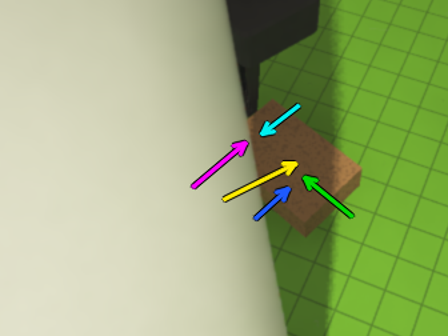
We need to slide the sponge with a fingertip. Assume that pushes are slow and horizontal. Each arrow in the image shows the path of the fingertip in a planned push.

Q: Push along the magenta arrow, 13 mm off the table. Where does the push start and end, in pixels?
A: From (193, 186) to (245, 143)

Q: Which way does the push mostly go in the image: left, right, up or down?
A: right

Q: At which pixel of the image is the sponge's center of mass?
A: (288, 166)

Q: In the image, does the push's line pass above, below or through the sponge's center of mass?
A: Above it

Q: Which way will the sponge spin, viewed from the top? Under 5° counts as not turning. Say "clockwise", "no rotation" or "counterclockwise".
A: clockwise
